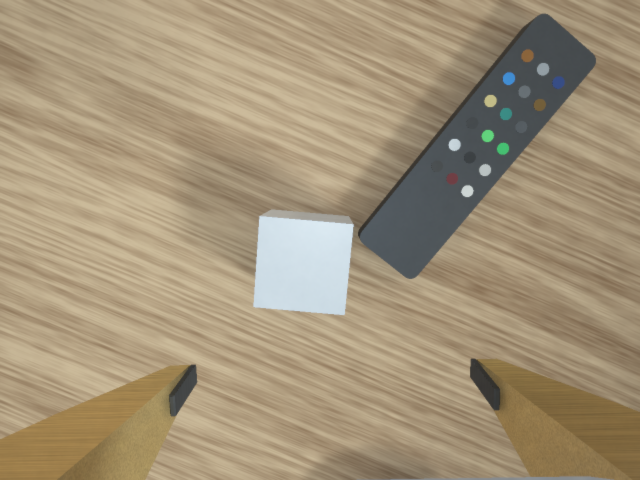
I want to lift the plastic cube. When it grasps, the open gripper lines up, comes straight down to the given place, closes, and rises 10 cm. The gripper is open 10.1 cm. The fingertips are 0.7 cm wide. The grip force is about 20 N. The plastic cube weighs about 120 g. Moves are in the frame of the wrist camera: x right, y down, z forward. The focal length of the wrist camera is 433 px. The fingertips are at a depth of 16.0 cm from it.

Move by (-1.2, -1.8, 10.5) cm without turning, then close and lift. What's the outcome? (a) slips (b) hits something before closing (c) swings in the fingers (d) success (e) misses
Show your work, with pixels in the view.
Open fingertips: (226, 290) and (391, 286)
Their height above the table: 2.4 cm
Way in: clear.
The fingers overlap it by 2.6 cm from their tips.
Width at the pads: 5.1 cm
Once gripped, the pads press on it head-on.
Weight: about 120 g
Center of mass: (305, 257), 2.1 cm horizontally from the middle of where it's gripped
The pads can hold that.
Answer: d
